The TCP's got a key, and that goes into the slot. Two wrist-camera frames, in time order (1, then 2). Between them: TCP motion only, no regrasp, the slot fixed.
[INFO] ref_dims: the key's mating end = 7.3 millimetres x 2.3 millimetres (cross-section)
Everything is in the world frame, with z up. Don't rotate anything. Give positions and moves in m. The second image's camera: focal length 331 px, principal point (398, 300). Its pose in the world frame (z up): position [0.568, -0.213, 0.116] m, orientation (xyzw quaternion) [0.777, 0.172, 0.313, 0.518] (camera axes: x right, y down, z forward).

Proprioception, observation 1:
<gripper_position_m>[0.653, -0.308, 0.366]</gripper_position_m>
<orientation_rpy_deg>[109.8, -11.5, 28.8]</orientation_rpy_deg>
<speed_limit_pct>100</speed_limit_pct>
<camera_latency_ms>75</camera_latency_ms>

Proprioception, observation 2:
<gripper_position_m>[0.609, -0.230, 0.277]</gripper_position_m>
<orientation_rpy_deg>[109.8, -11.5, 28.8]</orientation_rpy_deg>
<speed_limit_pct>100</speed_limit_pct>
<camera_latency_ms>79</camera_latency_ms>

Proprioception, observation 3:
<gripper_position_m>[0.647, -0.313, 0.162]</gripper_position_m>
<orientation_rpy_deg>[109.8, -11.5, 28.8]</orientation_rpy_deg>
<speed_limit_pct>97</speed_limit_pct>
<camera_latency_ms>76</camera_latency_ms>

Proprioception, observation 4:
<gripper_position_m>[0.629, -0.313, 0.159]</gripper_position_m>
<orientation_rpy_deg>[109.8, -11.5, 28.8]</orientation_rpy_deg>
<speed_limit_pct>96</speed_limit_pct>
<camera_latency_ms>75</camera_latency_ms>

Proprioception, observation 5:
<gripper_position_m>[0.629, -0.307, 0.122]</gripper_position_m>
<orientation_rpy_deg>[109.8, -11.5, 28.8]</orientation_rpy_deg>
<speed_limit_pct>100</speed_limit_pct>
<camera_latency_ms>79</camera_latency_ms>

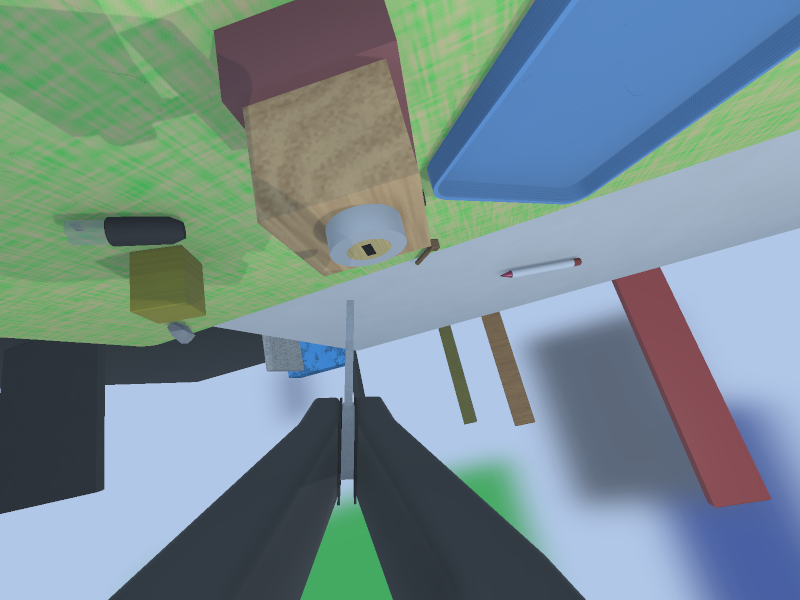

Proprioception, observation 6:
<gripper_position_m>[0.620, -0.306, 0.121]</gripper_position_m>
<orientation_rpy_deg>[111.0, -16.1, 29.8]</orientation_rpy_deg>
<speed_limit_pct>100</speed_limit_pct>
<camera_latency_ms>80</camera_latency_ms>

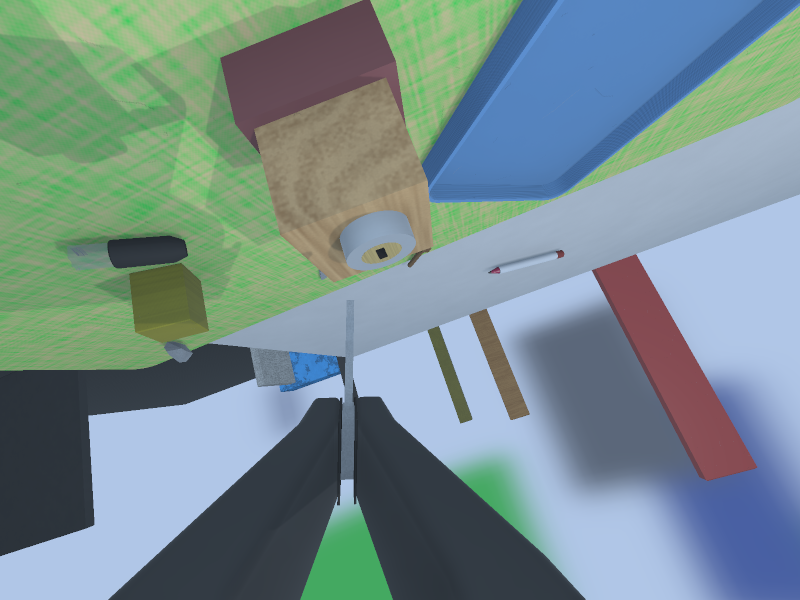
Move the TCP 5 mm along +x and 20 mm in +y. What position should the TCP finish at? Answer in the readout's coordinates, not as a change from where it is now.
[0.625, -0.286, 0.121]

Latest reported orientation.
[111.0, -16.1, 29.8]

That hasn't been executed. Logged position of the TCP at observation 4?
[0.629, -0.313, 0.159]
